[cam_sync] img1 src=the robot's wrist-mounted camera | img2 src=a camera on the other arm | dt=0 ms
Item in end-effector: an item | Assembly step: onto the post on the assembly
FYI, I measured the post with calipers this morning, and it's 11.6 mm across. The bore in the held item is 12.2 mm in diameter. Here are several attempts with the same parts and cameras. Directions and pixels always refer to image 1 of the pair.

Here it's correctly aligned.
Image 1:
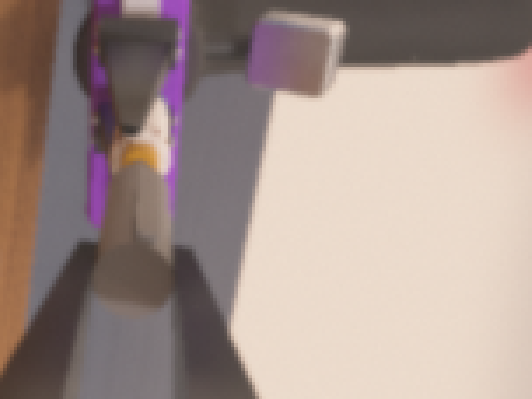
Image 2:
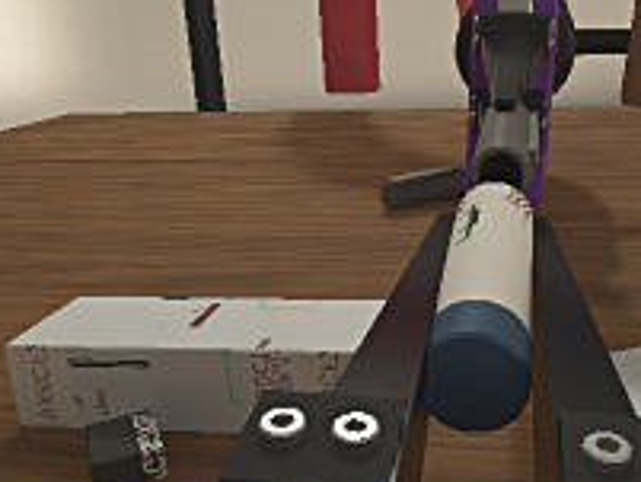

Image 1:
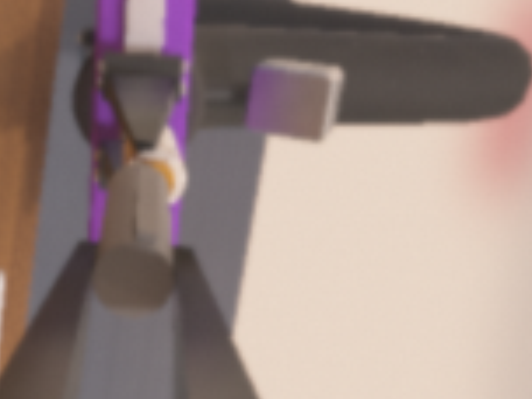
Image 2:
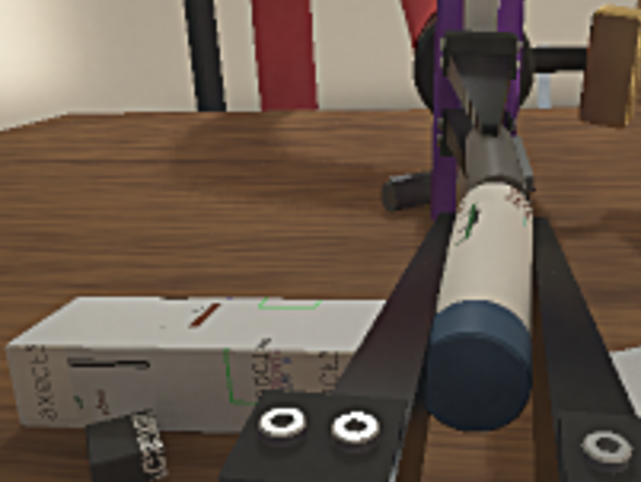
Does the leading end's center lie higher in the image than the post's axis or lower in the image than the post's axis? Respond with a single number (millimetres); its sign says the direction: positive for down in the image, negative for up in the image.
-0.6
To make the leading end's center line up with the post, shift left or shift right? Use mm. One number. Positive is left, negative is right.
-4.7
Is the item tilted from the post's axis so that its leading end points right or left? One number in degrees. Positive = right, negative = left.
1
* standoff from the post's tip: 6.5 mm

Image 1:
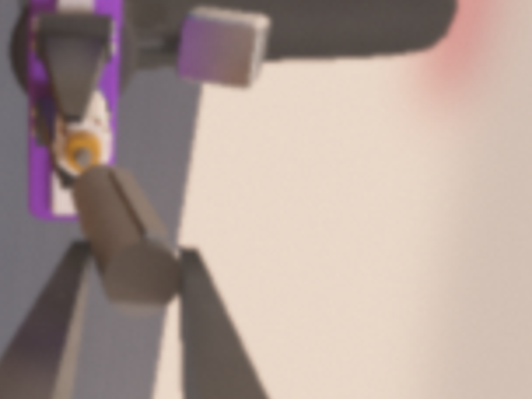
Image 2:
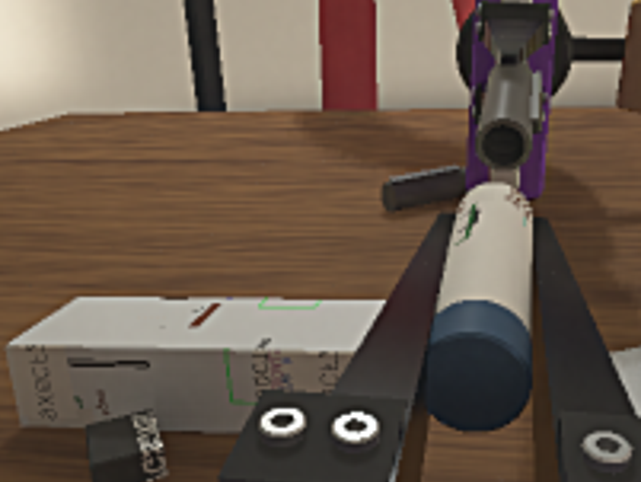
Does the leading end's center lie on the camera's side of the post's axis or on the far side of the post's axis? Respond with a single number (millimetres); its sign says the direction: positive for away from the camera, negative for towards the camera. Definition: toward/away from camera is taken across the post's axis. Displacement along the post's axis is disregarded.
0.4
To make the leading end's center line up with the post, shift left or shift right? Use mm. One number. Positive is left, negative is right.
4.5
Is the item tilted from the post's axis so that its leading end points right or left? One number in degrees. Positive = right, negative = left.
-7
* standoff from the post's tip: 29.5 mm

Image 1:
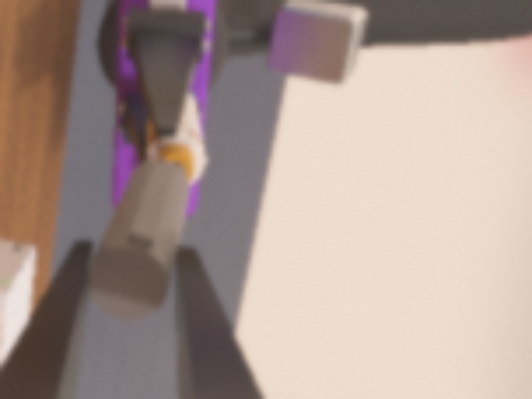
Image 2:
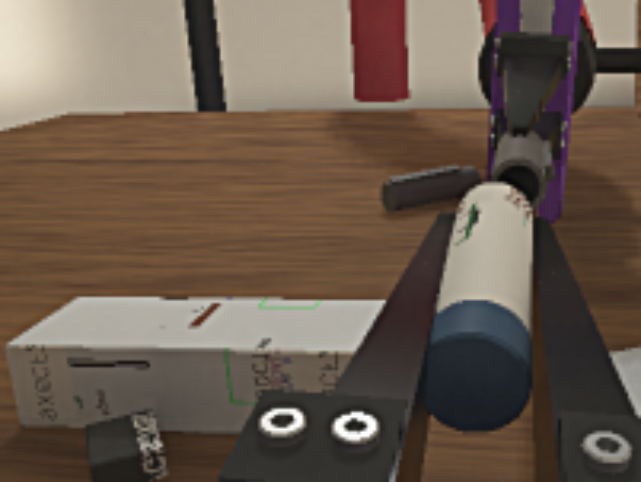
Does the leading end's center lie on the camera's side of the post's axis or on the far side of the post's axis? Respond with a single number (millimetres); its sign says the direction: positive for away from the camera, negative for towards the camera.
-5.4
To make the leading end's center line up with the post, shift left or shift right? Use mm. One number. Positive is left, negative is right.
-4.8
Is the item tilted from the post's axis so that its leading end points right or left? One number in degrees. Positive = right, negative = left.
6
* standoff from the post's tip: 23.9 mm
